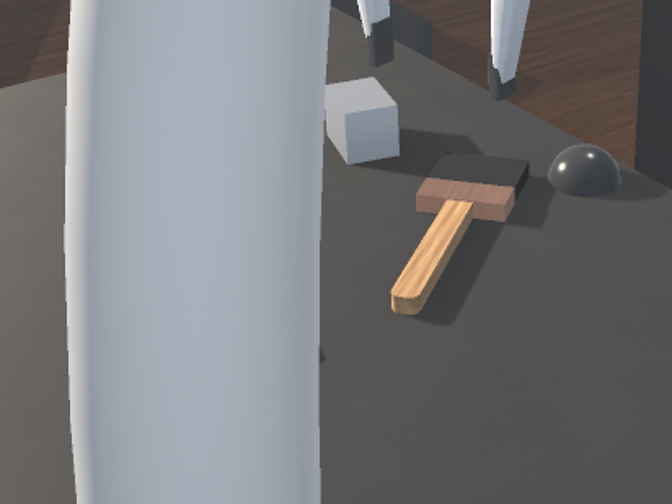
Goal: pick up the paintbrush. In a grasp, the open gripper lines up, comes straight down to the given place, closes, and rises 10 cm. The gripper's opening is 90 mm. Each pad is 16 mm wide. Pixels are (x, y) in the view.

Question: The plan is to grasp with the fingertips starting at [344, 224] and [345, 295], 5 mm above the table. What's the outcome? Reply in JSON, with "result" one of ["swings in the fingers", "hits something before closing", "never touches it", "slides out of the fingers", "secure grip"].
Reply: {"result": "never touches it"}
